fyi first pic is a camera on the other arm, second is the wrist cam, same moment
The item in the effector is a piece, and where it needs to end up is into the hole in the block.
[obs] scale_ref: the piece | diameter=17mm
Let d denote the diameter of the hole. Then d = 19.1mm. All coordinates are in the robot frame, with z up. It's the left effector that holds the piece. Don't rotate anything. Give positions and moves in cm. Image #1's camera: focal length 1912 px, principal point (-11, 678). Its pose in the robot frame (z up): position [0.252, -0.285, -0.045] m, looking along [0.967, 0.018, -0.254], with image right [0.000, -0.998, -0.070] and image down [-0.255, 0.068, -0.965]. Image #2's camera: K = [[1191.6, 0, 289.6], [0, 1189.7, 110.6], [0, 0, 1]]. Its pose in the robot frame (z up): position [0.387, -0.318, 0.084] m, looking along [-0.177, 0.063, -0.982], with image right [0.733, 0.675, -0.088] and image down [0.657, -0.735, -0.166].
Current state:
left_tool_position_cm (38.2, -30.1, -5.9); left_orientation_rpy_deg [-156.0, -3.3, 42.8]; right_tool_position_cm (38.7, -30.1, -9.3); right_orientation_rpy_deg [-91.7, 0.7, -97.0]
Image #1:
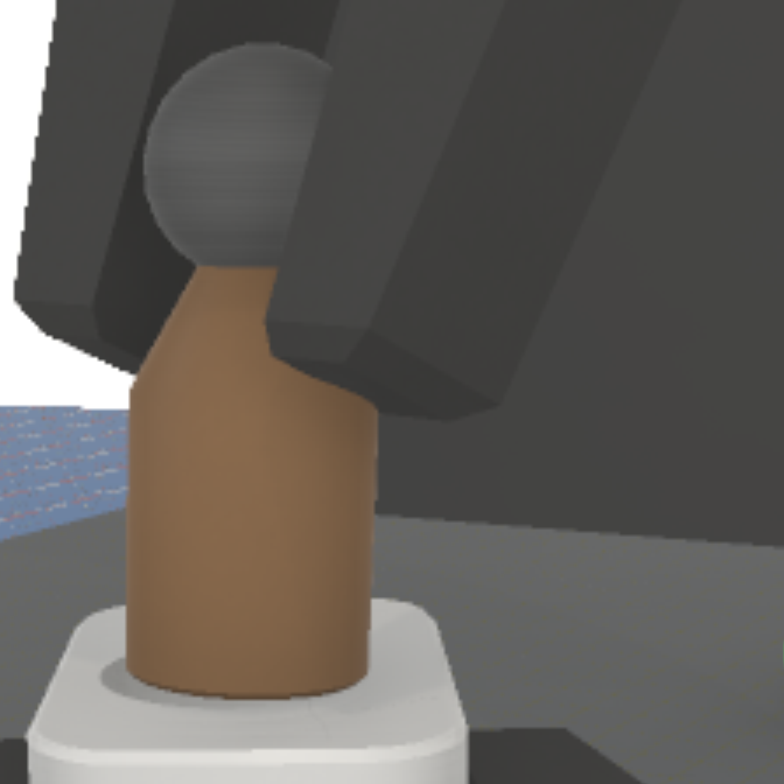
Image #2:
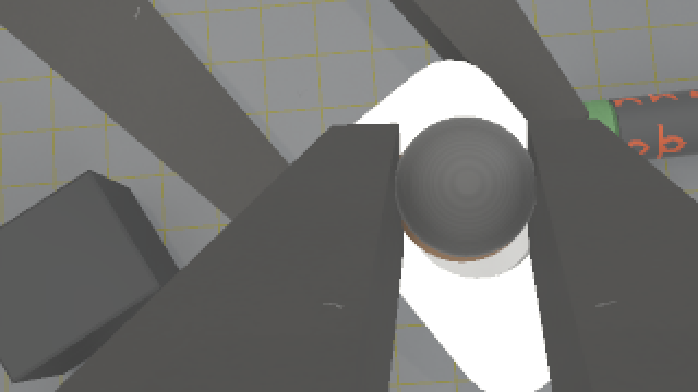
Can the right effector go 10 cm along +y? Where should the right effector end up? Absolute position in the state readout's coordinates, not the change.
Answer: (38.7, -20.1, -9.3)
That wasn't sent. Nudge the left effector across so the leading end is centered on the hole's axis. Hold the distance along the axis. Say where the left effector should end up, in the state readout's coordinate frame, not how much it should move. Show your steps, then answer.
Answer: Now at (38.2, -30.1, -5.9)
Move by (0.3, 0.1, 0.0)
x: 38.2 + 0.3 = 38.5
y: -30.1 + 0.1 = -30.0
z: -5.9 + 0.0 = -5.9
Answer: (38.5, -30.0, -5.9)
